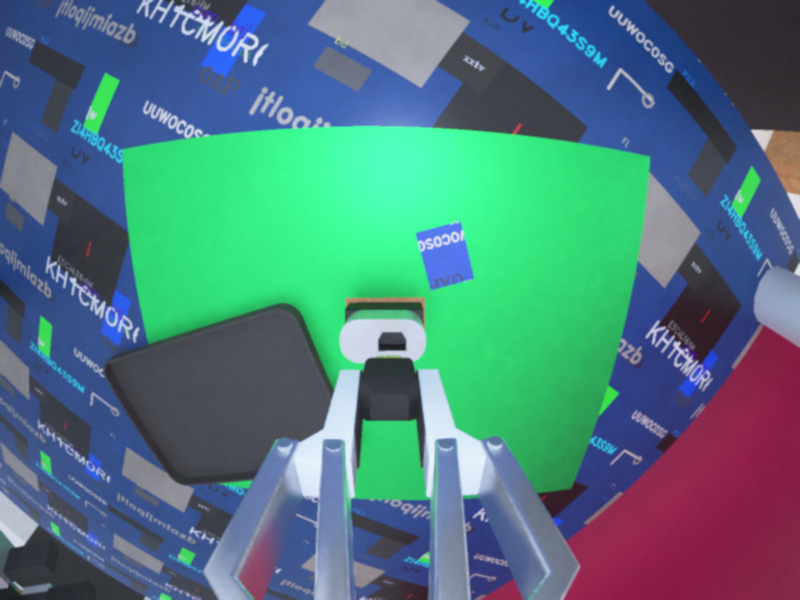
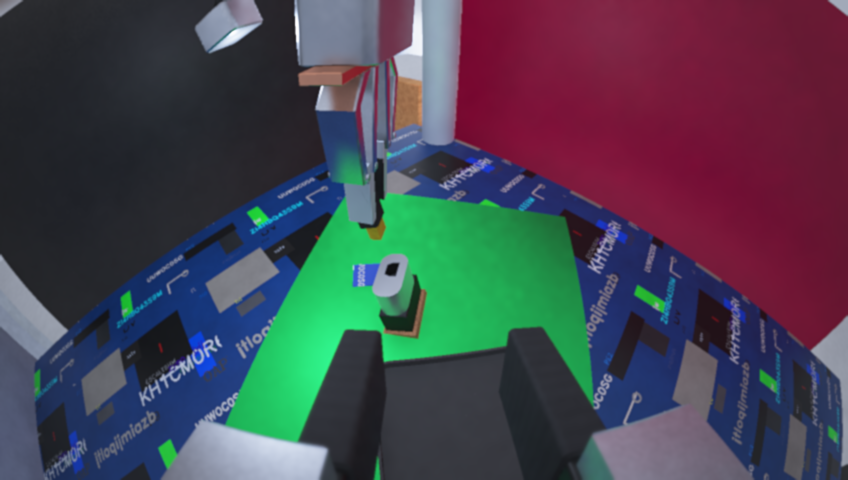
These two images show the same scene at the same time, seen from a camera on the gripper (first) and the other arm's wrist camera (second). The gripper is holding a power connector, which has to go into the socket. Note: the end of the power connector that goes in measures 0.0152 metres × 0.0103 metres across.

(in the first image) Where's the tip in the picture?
[389, 365]
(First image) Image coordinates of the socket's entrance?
[392, 341]
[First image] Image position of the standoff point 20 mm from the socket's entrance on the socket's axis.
[391, 351]
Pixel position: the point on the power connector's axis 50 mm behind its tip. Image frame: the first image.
[389, 405]
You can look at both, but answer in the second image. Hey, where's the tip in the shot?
[377, 234]
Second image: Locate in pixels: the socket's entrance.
[391, 269]
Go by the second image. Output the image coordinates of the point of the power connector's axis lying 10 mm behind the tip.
[374, 224]
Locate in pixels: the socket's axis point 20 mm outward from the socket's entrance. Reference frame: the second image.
[386, 253]
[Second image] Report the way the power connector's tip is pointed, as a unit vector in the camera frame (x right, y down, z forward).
[0.21, 0.74, 0.64]
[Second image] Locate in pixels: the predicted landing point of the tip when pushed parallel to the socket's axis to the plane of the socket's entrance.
[391, 270]
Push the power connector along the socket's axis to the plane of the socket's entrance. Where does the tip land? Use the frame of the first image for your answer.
[390, 341]
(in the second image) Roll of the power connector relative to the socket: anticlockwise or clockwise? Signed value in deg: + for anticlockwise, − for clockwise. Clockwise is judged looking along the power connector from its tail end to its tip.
0
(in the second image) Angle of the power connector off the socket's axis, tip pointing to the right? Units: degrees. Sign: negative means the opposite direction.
2
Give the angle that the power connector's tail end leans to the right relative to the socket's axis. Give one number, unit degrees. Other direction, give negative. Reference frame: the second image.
-2
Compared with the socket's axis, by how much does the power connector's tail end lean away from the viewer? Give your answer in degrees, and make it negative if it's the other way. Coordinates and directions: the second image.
2
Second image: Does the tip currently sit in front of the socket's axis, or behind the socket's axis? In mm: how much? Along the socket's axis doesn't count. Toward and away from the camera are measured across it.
In front, 1 mm
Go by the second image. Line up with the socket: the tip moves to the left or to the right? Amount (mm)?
Right, 1 mm
